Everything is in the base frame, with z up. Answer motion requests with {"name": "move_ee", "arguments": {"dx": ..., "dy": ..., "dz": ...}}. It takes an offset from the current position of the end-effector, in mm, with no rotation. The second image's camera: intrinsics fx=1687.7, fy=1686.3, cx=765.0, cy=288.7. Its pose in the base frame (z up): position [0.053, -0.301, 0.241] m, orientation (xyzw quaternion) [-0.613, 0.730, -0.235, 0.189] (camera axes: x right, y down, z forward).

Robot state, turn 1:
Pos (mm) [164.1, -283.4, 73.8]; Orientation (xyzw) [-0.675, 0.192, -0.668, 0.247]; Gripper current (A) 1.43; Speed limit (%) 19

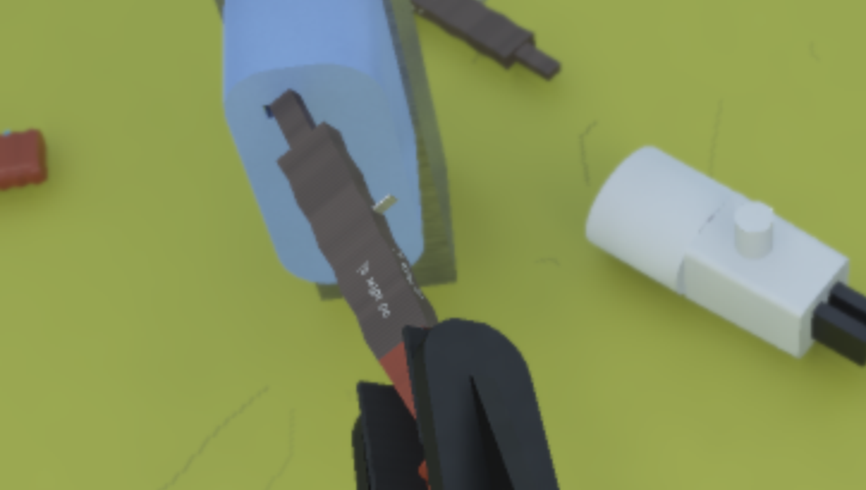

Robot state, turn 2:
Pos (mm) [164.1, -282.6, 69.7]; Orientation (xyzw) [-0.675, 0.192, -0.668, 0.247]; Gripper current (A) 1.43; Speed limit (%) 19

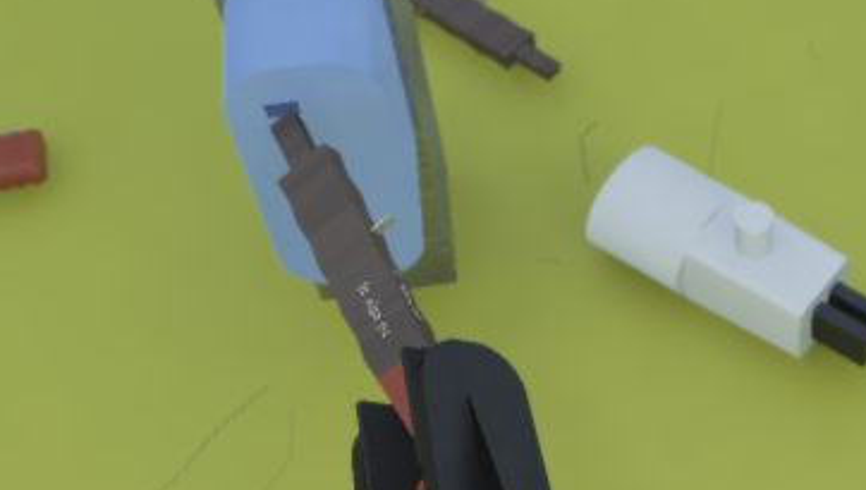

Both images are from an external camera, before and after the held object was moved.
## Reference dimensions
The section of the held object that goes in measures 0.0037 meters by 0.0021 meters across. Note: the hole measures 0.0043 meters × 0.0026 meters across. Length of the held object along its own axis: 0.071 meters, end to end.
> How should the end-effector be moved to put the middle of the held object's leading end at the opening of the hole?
{"name": "move_ee", "arguments": {"dx": 0.8, "dy": 0.0, "dz": 1.1}}
